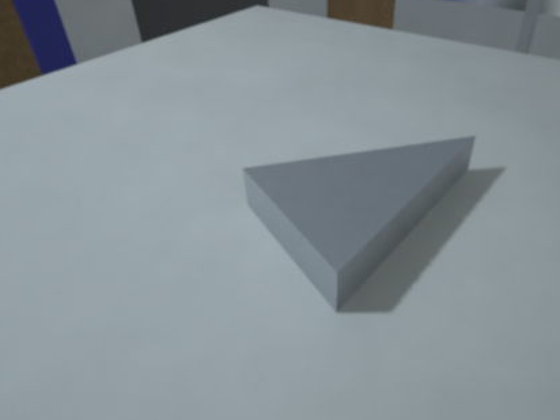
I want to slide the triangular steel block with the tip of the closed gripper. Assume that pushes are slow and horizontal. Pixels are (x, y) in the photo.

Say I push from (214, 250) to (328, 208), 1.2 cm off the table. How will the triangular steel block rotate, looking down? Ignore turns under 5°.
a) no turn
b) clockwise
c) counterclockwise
a
